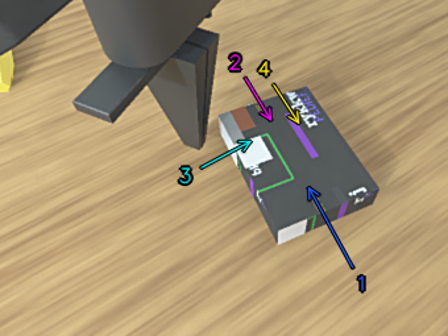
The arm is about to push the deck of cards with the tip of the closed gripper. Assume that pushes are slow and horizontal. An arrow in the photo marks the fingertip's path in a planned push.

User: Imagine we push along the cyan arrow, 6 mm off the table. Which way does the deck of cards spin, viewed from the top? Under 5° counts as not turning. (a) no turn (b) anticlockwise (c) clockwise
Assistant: c
